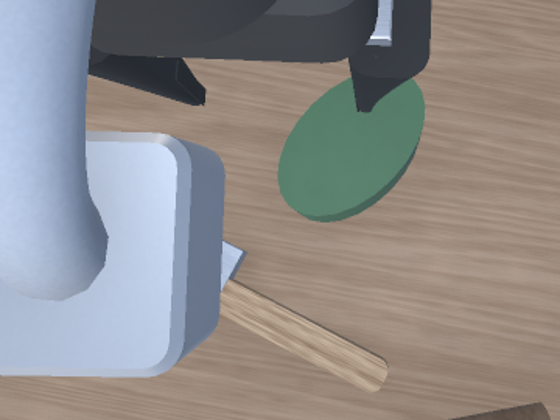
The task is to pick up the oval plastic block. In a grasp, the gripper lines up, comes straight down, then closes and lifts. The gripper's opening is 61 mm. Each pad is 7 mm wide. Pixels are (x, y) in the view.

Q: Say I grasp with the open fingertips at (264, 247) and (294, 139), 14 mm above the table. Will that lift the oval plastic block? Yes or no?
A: No
